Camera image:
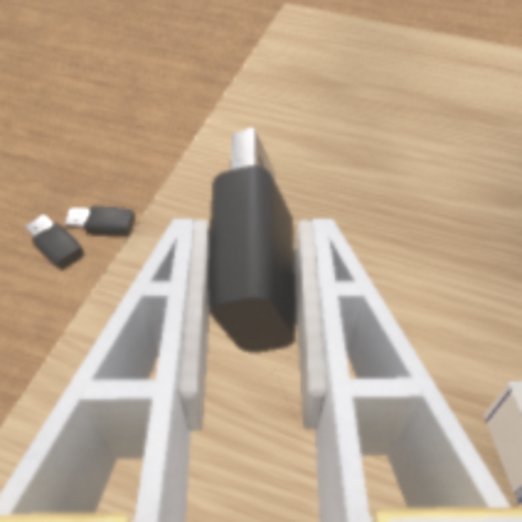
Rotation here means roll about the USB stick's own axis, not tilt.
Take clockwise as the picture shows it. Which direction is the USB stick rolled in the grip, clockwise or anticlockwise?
Anticlockwise

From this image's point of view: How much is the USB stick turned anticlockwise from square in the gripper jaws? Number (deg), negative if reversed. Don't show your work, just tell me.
+20

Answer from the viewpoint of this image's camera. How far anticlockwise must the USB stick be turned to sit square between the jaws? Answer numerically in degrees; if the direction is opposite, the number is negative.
-20

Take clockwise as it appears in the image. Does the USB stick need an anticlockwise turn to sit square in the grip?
No
